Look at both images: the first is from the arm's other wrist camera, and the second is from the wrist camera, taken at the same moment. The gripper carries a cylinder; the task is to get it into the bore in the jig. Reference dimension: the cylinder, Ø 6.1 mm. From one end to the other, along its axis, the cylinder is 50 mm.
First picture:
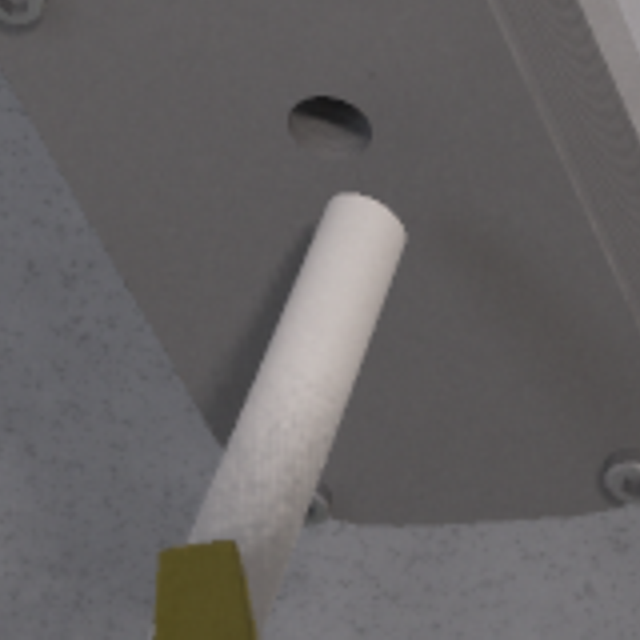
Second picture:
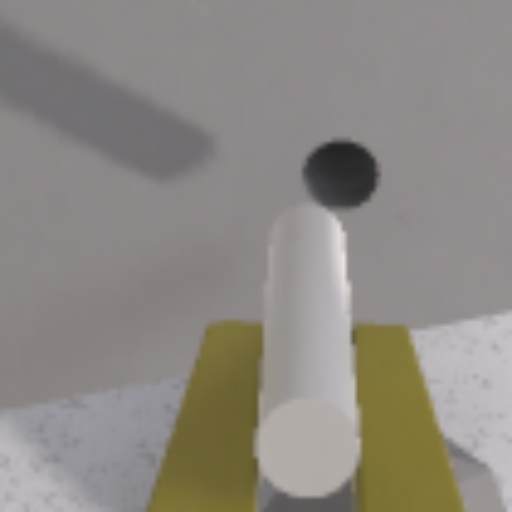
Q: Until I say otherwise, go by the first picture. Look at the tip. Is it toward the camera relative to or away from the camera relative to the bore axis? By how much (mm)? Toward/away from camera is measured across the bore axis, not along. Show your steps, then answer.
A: The first picture: tip at (365, 224), bore at (329, 128)
The second picture: tip at (306, 240), bore at (340, 175)
Let g be the gap along the axis, d the offset away from the first picture's camera, and s the offset to the right in the first picture
s ≈ 3.5 mm
In the first picture it looks 6.1 mm out along the axis: 0.73 g + 0.68 d - 0.01 s = 6.1
In the second picture it looks -3.3 mm across the axis (right is positive): -0.94 d - 0.33 s = -3.3
Solving: g = 6.3 mm, d = 2.3 mm
Answer: away, 2.3 mm
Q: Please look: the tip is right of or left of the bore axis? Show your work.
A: Tip at (365, 224), bore at (329, 128)
Gap along the axis ≈ 6.3 mm
Pushed straight in, it lands at (372, 158)
Its miss has a component of 46.4 px right
Scale that way ≈ 13.23 px/mm
Offset = 46.4 / 13.23 = 3.5 mm
Answer: right
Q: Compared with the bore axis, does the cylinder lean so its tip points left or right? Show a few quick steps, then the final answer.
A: Tip at (365, 224)
20 mm back along its center line: (271, 467)
If it were straight, that would be at (340, 476)
The difference has a component of 70.2 px left
At about 15.79 px/mm, that's 70.2 / 15.79 = 4.4 mm
Its rear end leans asin(4.4 / 20) = 13° that way, so its tip points right
Answer: right
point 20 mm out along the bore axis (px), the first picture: (299, 355)
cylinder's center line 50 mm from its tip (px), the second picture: (308, 445)
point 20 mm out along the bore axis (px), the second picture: (351, 290)
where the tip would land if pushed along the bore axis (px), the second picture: (305, 206)
